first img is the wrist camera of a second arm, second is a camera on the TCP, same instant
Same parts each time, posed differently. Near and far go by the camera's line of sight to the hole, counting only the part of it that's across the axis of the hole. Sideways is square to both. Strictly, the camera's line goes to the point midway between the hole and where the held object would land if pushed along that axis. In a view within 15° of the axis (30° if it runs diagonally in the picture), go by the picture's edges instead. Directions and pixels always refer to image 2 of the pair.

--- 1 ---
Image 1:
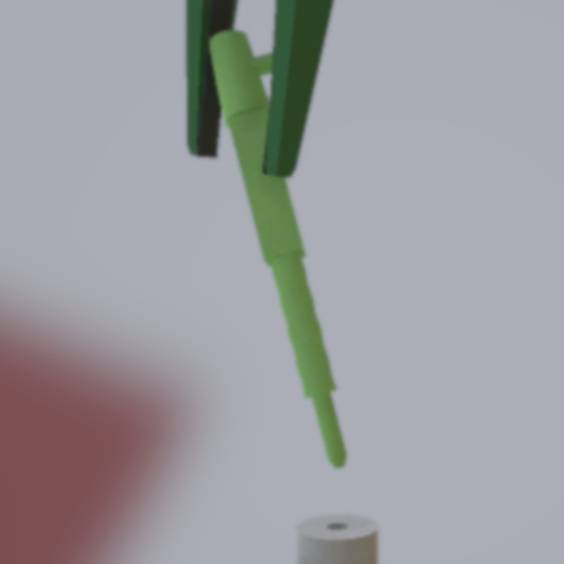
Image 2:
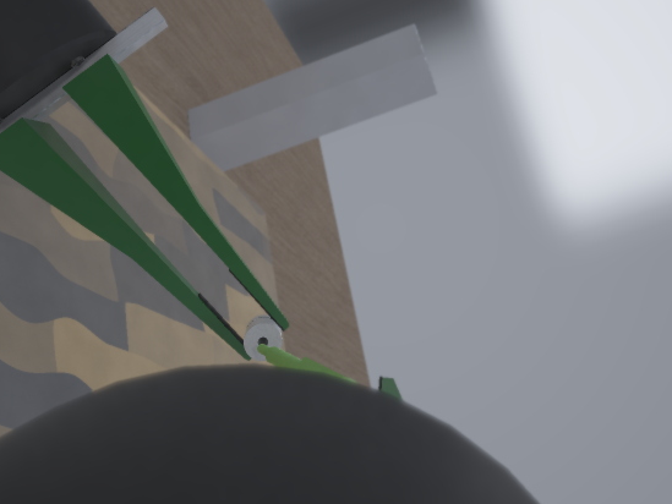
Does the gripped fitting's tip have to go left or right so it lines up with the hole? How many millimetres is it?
1.1 mm right
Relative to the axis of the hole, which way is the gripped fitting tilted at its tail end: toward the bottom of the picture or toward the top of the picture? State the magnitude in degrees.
1° down
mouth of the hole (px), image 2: (263, 342)
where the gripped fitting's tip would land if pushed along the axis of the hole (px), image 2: (260, 341)

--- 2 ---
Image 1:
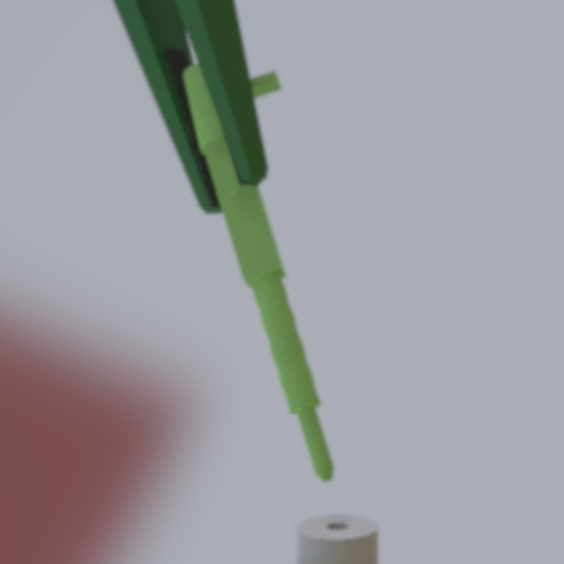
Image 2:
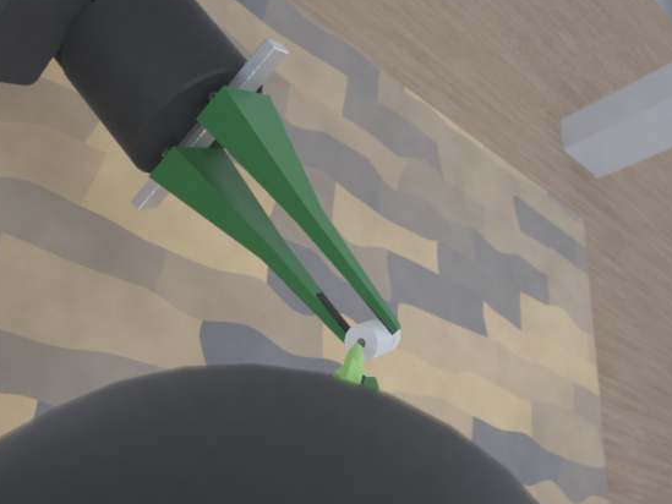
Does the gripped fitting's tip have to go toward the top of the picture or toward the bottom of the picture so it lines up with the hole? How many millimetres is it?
1.1 mm up
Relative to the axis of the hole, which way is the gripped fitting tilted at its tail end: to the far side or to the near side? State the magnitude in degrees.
22° to the near side
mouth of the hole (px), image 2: (361, 342)
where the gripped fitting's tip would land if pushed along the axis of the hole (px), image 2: (366, 344)
